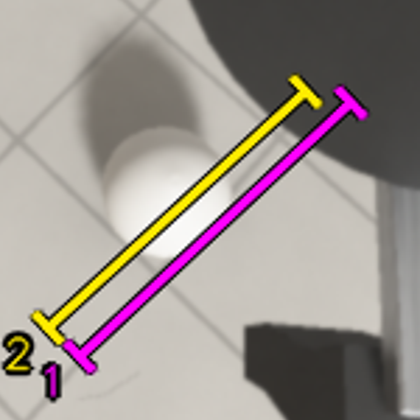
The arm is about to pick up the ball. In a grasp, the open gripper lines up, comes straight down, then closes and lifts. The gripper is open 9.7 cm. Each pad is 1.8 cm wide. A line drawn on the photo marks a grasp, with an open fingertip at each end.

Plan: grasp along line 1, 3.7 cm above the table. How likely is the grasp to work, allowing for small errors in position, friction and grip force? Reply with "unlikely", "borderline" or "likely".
unlikely
